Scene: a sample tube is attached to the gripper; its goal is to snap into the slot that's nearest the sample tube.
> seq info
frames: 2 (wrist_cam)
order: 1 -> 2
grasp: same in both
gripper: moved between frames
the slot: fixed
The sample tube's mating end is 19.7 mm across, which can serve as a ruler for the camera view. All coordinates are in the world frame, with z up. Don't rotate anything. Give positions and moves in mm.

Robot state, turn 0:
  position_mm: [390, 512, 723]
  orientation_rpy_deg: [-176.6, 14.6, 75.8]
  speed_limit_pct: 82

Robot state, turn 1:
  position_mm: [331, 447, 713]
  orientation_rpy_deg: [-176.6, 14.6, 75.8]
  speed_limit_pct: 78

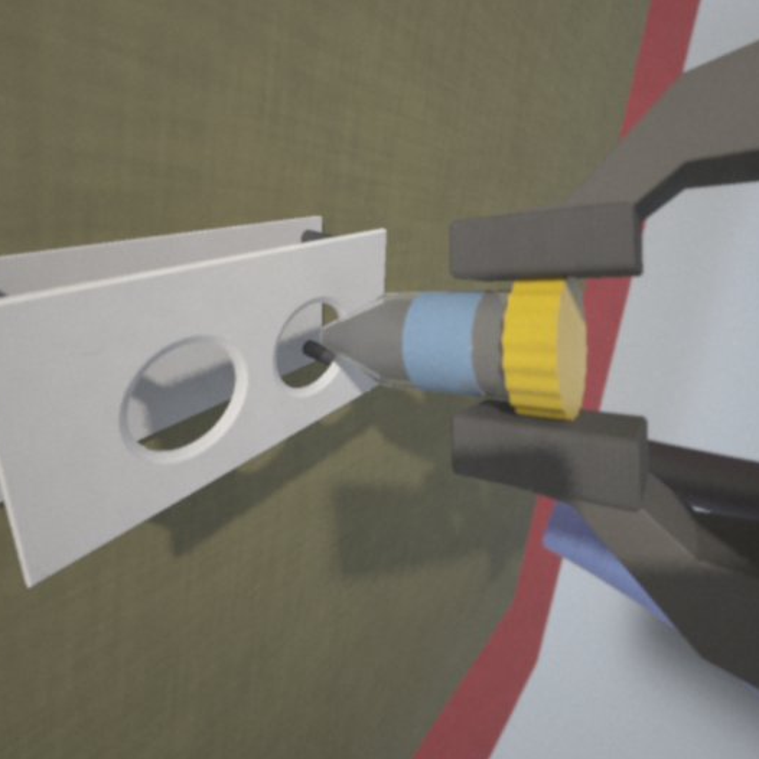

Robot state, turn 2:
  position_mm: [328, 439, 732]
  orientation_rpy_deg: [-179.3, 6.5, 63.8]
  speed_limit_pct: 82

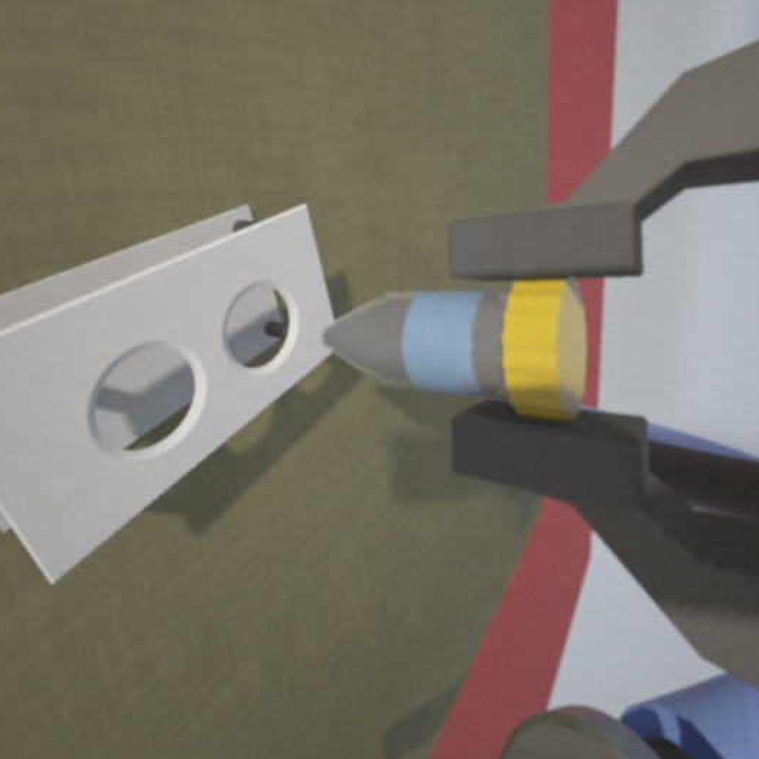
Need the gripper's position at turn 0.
[390, 512, 723]
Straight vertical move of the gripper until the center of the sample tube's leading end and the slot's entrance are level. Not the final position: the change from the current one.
[0, 0, -19]
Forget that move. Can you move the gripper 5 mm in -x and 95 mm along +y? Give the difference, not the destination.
[-5, 95, 0]
